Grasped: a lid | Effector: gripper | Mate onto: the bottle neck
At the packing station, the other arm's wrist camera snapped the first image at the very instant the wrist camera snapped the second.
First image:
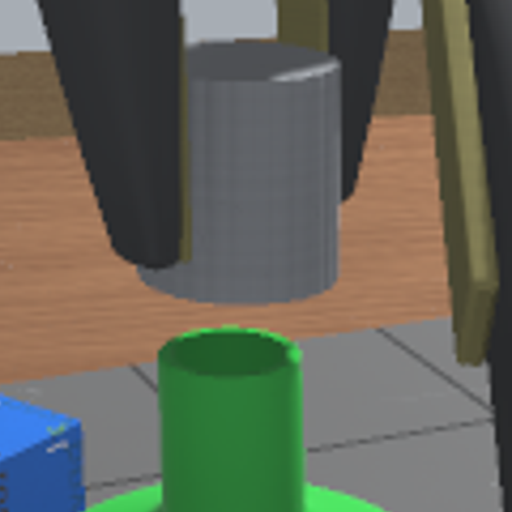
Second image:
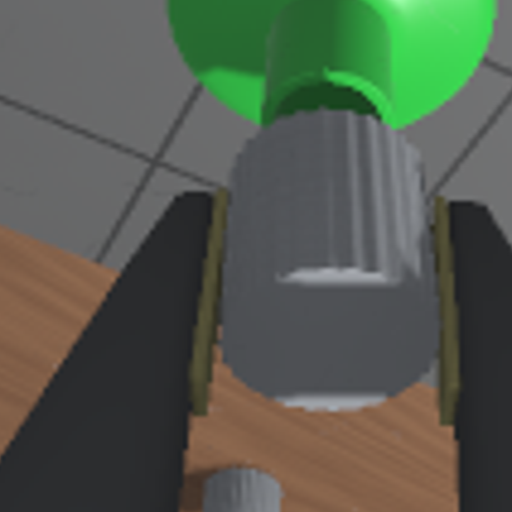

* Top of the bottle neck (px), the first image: (228, 351)
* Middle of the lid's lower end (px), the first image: (236, 273)
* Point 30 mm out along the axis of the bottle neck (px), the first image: (220, 87)
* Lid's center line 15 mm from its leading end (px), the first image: (237, 140)
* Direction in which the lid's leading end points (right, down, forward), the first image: [0.01, 1.00, 0.07]
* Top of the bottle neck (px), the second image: (327, 126)
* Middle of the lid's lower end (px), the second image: (326, 184)
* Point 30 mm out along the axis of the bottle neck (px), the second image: (320, 311)
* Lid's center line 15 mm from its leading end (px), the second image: (329, 279)
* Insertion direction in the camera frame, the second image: [0.08, -0.62, 0.78]
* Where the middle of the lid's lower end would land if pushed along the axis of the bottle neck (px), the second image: (328, 134)
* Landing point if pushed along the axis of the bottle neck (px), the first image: (239, 353)

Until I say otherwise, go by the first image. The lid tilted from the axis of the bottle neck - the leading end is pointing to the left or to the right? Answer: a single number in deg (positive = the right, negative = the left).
-2

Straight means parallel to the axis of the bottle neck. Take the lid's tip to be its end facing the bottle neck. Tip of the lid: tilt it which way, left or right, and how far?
2° to the right

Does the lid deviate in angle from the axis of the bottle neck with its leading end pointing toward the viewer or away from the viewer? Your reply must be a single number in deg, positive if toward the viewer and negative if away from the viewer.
1
